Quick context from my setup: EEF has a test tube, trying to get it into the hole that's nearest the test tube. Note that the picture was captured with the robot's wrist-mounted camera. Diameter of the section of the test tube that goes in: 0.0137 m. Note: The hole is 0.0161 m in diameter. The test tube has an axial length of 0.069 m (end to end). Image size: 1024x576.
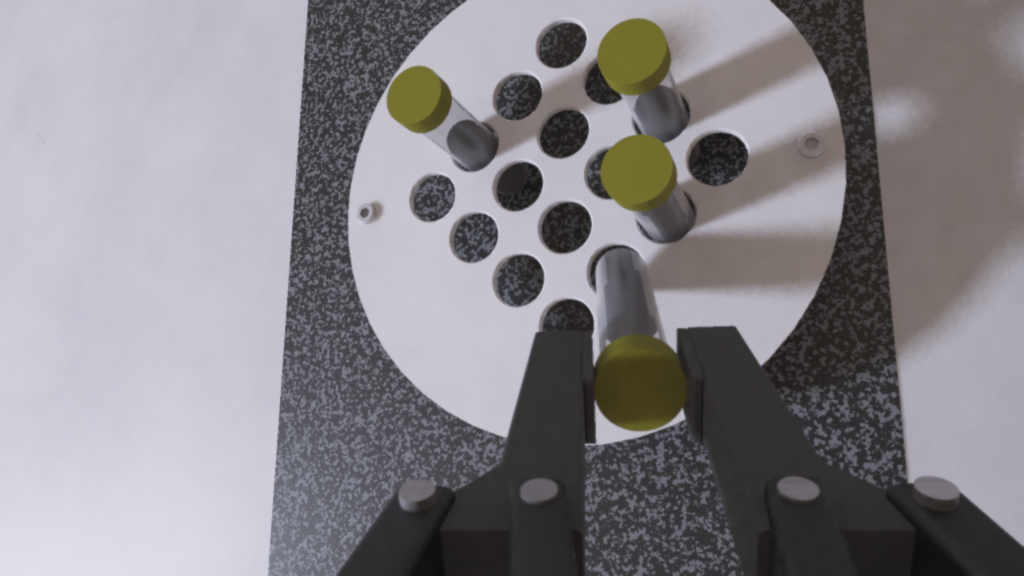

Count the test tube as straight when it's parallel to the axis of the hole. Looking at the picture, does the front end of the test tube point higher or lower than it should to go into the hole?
higher

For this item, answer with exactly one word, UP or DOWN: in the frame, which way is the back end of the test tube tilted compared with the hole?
DOWN

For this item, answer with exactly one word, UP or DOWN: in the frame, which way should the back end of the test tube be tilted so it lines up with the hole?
UP

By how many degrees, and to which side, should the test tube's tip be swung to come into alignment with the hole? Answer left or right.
13.5 degrees, right

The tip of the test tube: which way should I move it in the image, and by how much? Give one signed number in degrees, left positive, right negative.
-13.5°

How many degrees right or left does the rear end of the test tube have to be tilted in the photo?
13.5° left.

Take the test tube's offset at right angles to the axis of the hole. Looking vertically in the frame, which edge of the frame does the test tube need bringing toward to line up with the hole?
The top edge

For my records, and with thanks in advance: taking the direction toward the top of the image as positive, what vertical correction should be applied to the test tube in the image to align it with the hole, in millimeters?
+1.7 mm

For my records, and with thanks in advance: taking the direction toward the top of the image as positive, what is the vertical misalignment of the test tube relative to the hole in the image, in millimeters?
-1.7 mm

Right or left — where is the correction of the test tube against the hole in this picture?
Left

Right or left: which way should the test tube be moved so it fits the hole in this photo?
left
